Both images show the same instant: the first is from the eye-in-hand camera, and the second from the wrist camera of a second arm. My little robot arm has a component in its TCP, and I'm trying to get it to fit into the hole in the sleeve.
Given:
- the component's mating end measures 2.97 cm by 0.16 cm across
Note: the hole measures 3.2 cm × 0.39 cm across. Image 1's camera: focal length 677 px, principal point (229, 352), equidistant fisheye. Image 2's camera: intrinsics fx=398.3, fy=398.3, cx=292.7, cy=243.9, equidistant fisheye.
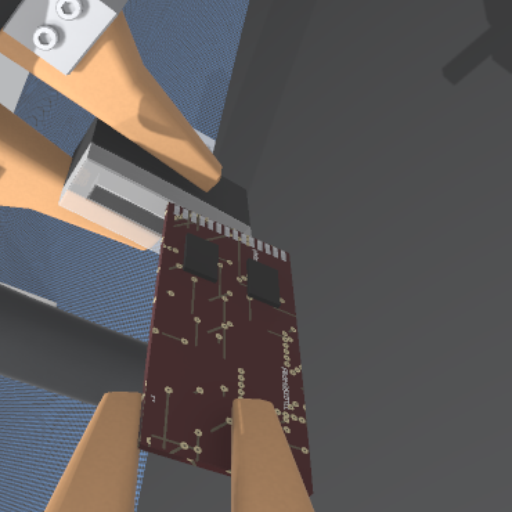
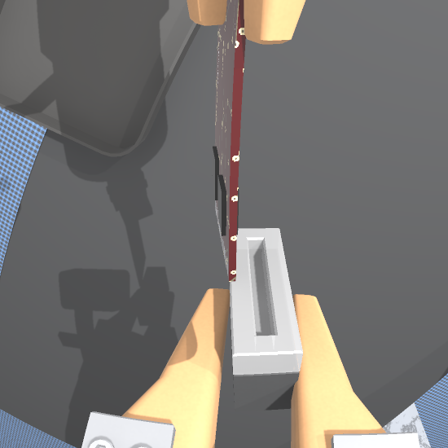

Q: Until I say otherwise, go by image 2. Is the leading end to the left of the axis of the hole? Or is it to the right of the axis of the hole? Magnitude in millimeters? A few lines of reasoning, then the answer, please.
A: Leading end at (224, 240), hole at (259, 280)
Gap along the axis ≈ 1.2 mm
Pushed straight in, it lands at (224, 244)
Its miss has a component of 35.9 px to the left
Scale that way ≈ 4.1 px/mm
Offset = 35.9 / 4.1 = 8.8 mm
So: left, 8.8 mm

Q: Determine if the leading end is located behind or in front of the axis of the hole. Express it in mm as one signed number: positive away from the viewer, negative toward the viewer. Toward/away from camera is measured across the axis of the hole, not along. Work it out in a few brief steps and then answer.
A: Image 2: leading end at (224, 240), hole at (259, 280)
Image 1: leading end at (229, 229), hole at (156, 224)
Let g be the gap along the axis, d the offset away from image 2's camera, and s the offset to the right in image 2
s ≈ -8.8 mm
In image 2 it looks 9.6 mm out along the axis: 0.73 g + 0.68 d + 0.04 s = 9.6
In image 1 it looks 15.9 mm across the axis (right is positive): 0.87 d - 0.5 s = 15.9
Solving: g = 1.3 mm, d = 13.2 mm
So: 13.2

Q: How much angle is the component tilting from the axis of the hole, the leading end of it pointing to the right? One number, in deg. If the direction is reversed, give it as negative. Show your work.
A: Leading end at (224, 240)
50 mm back along its center line: (229, 38)
If it were straight, that would be at (226, 37)
The difference has a component of 3.1 px to the right
At about 5.15 px/mm, that's 3.1 / 5.15 = 0.6 mm
Its back end leans asin(0.6 / 50) = 1° that way, so its leading end points to the left
So: -1

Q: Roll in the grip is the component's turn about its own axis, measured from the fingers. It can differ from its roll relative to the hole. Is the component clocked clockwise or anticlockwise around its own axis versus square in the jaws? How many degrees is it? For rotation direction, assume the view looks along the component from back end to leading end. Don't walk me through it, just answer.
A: clockwise, 23 deg

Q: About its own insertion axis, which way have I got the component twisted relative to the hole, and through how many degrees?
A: Counterclockwise, through 7 degrees.

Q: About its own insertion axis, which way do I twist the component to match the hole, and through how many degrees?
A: Clockwise, through 7 degrees.

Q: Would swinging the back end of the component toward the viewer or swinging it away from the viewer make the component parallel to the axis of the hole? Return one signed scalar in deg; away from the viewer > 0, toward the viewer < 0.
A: 2
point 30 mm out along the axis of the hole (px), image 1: (149, 317)
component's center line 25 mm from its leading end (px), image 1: (229, 304)
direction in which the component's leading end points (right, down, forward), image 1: [0.00, -0.71, 0.70]
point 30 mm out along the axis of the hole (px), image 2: (266, 162)
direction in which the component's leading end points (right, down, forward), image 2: [-0.11, 0.76, 0.64]
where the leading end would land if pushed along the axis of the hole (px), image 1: (228, 226)
